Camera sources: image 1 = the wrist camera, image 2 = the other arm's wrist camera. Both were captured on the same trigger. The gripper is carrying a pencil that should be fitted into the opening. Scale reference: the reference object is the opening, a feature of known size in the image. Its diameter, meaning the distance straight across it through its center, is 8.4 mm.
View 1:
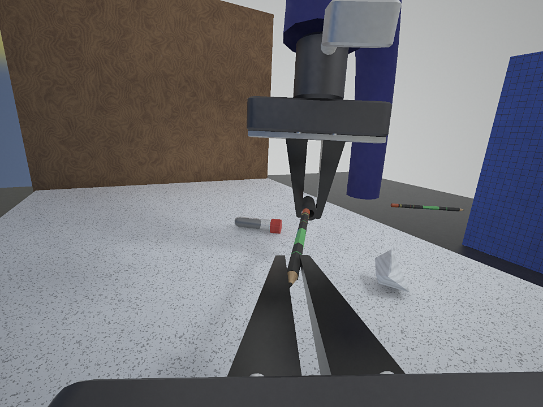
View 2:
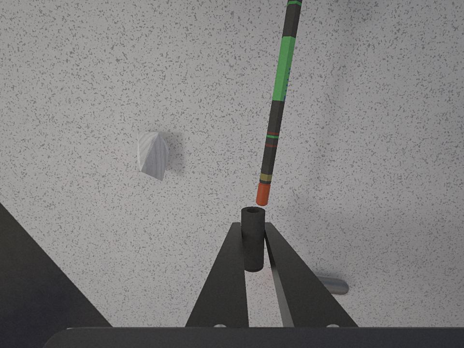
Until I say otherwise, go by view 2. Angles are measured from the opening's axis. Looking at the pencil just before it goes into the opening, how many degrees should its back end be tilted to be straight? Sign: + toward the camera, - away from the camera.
-3.0°

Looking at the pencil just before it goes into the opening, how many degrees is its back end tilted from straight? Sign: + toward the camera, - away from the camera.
+3.0°

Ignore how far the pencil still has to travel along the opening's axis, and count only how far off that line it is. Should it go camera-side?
No.

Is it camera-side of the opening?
Yes.

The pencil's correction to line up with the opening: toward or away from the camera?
Away

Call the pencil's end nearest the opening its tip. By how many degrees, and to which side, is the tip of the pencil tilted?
7.2° to the left

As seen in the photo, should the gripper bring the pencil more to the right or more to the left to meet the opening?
It should bring it more to the left.

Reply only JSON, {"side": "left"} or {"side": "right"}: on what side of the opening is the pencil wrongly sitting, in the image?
{"side": "right"}
